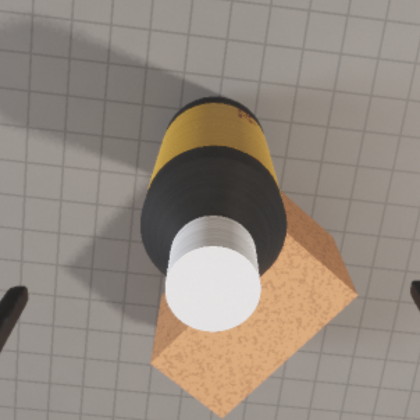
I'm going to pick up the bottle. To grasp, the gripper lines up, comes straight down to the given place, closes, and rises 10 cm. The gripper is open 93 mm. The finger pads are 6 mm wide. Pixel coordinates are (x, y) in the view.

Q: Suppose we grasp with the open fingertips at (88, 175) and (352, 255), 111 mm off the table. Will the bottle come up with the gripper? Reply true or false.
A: false
